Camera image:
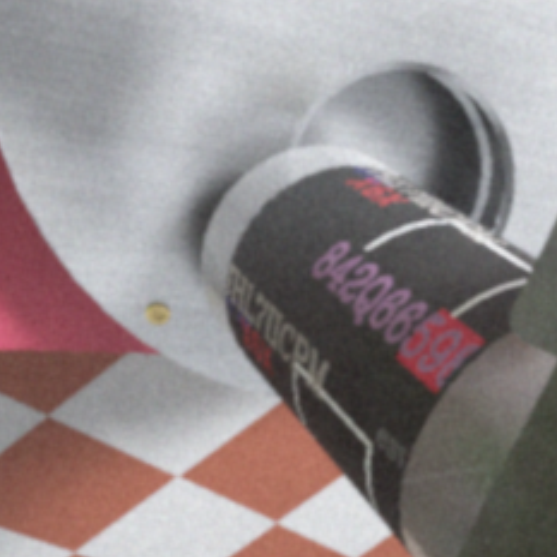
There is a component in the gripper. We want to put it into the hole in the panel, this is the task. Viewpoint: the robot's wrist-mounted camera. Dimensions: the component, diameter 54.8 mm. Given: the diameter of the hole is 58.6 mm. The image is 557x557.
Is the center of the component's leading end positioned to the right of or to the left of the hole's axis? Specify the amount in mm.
27.0 mm left
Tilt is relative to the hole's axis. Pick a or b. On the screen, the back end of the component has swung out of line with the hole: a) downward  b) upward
a
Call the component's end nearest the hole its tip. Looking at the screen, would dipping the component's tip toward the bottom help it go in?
Yes
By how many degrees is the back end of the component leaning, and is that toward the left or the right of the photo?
9°, toward the right.
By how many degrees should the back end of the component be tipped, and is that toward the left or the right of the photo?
9°, toward the left.
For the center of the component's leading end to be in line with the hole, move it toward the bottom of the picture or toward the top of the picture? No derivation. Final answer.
Up
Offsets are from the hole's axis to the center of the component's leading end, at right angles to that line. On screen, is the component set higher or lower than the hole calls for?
lower
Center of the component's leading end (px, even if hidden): (314, 258)
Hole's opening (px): (406, 193)
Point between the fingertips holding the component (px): (518, 433)
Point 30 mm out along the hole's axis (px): (452, 226)
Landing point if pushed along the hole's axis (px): (306, 248)
